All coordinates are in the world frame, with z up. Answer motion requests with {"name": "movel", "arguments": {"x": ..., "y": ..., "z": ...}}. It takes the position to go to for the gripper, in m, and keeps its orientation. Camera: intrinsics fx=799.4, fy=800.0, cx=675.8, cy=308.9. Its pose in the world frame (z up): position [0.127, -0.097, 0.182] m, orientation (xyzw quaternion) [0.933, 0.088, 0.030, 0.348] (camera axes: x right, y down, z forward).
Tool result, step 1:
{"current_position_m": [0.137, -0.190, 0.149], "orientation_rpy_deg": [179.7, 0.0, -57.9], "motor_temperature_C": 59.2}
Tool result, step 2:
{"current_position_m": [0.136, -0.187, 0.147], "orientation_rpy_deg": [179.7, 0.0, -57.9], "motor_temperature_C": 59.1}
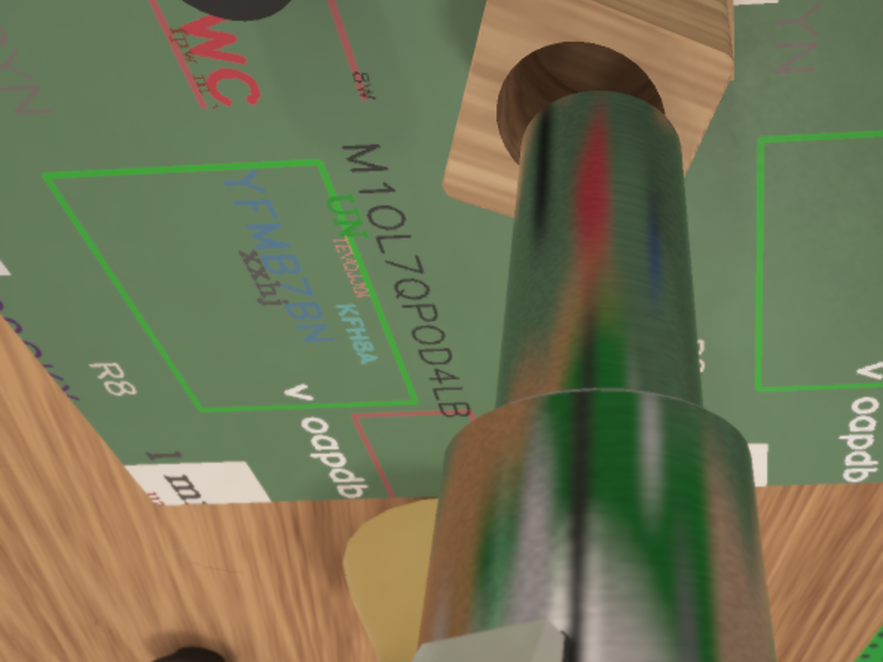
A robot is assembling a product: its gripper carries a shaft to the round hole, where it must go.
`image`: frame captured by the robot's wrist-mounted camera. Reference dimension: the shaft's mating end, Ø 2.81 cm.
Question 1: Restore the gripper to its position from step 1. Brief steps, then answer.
Now at [0.136, -0.187, 0.147]
Move by [0.001, -0.003, 0.002]
x: 0.136 + 0.001 = 0.137
y: -0.187 - 0.003 = -0.190
z: 0.147 + 0.002 = 0.149
Answer: {"name": "movel", "arguments": {"x": 0.137, "y": -0.190, "z": 0.149}}
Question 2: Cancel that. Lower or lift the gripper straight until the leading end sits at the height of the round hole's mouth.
{"name": "movel", "arguments": {"x": 0.136, "y": -0.187, "z": 0.134}}
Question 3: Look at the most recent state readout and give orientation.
[179.7, 0.0, -57.9]
